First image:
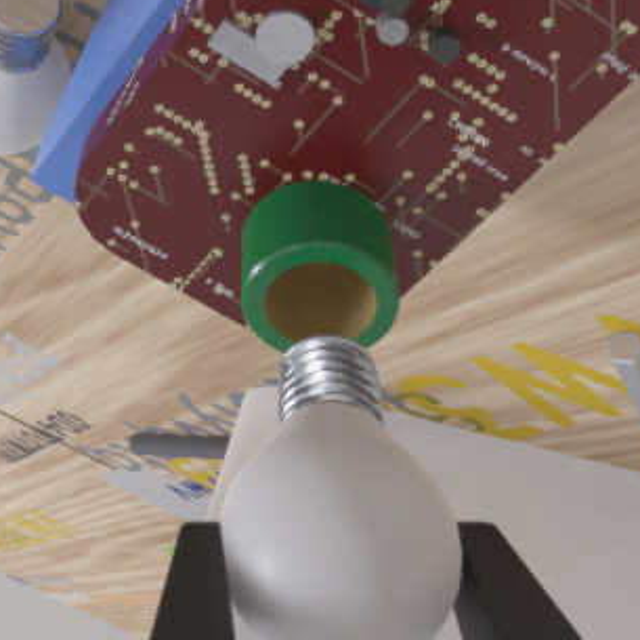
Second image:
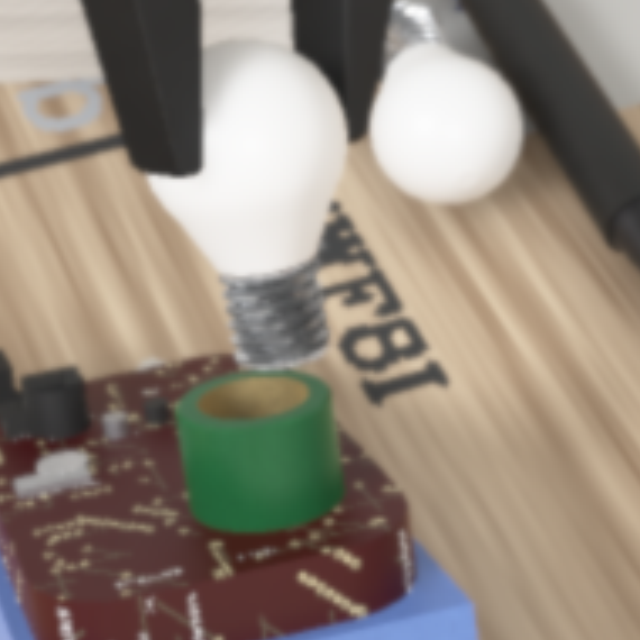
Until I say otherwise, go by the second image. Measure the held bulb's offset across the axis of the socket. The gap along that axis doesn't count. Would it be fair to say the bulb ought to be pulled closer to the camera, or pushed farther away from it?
pushed
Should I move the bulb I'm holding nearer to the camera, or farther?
I should move it farther.
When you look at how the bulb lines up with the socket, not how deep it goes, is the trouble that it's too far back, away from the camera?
No
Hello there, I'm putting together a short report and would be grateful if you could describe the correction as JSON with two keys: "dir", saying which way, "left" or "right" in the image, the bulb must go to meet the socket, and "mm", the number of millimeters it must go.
{"dir": "left", "mm": 4}
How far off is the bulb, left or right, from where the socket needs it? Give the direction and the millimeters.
4 mm right
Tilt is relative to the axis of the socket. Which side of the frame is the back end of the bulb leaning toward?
Left
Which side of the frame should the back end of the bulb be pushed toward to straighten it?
Right
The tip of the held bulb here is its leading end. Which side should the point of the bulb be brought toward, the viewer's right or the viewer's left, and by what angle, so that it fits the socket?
The viewer's left, 3°
